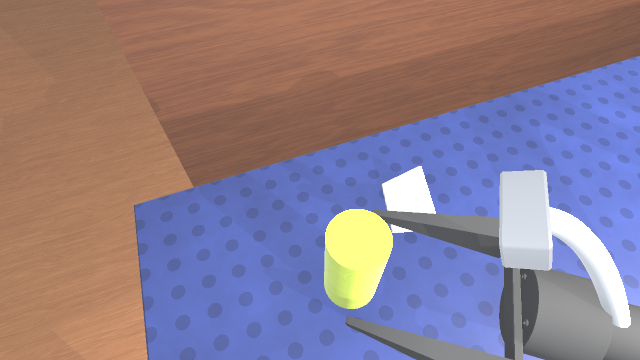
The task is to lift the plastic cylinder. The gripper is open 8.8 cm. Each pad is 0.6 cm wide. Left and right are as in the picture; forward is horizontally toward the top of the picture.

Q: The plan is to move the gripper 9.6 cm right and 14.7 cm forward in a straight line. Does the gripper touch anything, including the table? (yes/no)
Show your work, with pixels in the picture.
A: Path of the gripper's tip: (359, 262) to (442, 127)
Height above the table: 4.8 cm to 4.8 cm
After 2.4 cm, a finger hits the plastic cylinder at (363, 289).
Answer: yes
